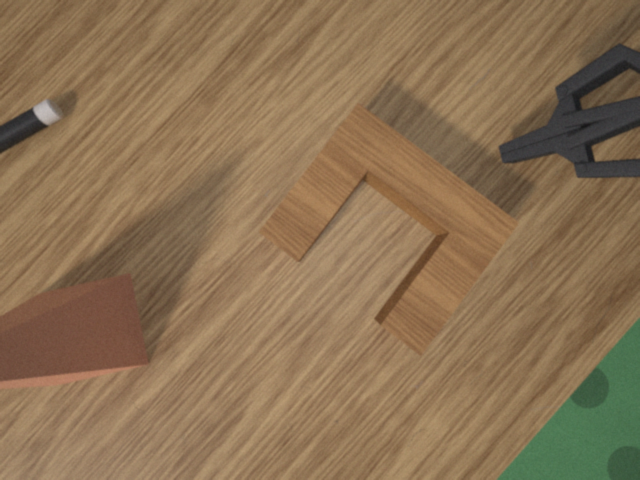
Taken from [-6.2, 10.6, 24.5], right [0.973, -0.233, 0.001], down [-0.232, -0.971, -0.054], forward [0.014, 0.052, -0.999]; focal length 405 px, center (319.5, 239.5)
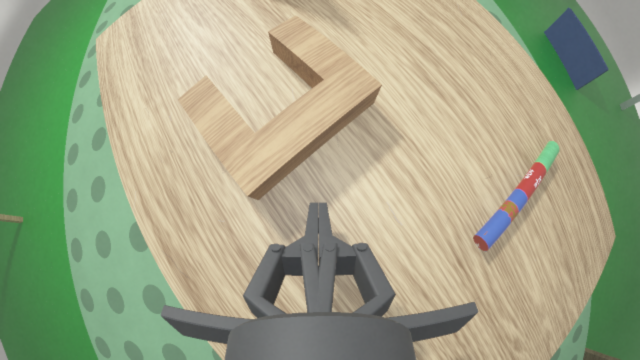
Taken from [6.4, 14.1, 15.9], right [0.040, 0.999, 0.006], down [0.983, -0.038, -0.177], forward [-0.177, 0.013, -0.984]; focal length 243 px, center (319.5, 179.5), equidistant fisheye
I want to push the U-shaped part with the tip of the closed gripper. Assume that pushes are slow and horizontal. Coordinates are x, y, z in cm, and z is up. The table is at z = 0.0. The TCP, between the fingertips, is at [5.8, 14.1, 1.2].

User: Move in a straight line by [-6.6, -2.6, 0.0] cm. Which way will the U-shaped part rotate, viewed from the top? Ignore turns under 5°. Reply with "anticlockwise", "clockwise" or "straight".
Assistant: clockwise

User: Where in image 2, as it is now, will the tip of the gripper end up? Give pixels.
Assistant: [275, 114]

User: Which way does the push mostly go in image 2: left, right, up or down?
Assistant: up

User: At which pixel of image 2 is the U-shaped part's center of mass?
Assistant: [282, 103]

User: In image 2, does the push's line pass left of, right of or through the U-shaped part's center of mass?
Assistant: Left of it
